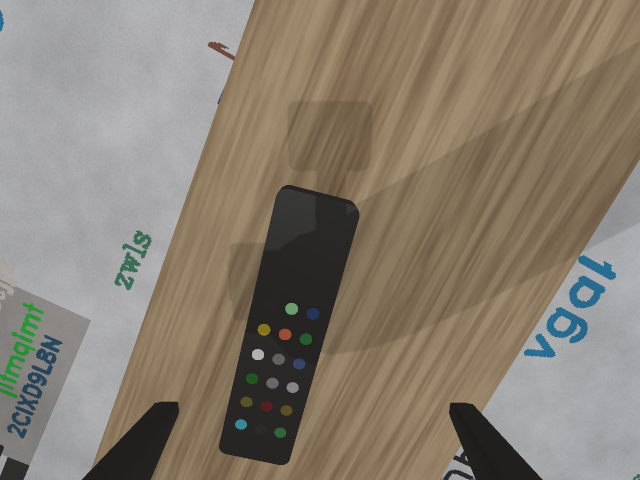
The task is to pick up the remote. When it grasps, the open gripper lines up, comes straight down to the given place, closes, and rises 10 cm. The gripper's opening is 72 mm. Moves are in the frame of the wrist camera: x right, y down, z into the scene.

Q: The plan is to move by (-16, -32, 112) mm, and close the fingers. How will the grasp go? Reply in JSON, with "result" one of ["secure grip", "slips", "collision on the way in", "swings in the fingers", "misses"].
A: {"result": "secure grip"}

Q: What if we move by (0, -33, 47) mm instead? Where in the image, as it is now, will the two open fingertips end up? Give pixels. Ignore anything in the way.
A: (222, 269) and (409, 270)
